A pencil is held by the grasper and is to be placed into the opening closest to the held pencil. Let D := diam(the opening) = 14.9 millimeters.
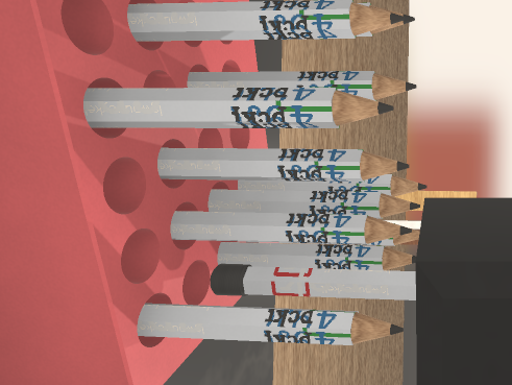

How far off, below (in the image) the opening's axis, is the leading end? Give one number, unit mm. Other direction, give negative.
-1.4
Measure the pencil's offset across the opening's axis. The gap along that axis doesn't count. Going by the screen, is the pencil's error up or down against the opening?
The error is up on the screen.
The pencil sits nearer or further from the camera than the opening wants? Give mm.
Nearer, 3.0 mm.
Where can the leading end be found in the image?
[216, 279]
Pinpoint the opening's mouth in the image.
[196, 282]
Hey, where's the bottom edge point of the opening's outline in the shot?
[193, 306]
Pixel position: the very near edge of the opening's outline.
[183, 282]
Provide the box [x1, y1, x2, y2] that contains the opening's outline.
[182, 259, 209, 306]
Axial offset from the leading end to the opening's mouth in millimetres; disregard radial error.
8.3 mm
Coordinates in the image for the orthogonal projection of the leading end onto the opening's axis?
[221, 283]
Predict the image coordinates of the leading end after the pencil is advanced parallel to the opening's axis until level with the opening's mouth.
[192, 278]
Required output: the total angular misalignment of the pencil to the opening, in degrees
0
